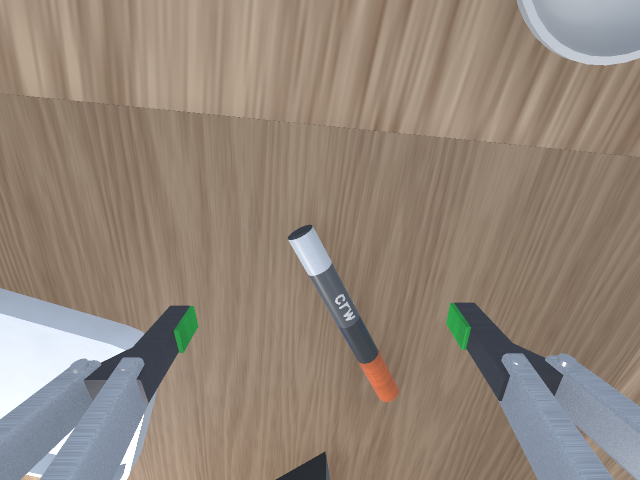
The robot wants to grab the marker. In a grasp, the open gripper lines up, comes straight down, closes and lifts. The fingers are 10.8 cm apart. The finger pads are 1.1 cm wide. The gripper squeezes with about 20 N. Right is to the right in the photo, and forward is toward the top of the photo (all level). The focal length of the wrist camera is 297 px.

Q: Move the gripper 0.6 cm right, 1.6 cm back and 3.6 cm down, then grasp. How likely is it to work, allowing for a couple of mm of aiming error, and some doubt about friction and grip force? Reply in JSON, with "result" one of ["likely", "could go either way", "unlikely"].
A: {"result": "unlikely"}

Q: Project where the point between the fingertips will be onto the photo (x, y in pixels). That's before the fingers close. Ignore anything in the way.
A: (331, 297)

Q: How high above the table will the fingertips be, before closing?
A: 2.3 cm

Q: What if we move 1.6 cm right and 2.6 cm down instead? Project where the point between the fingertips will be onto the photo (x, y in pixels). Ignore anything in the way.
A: (352, 283)

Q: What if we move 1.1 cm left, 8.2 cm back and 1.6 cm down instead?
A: (302, 411)

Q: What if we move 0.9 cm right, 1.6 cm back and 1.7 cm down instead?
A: (339, 318)

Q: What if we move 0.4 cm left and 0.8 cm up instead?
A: (313, 327)

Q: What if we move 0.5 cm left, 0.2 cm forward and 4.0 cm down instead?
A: (312, 266)

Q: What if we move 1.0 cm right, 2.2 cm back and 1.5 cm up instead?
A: (346, 381)

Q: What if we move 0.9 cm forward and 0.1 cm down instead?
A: (322, 296)

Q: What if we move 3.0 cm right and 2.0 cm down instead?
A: (381, 289)
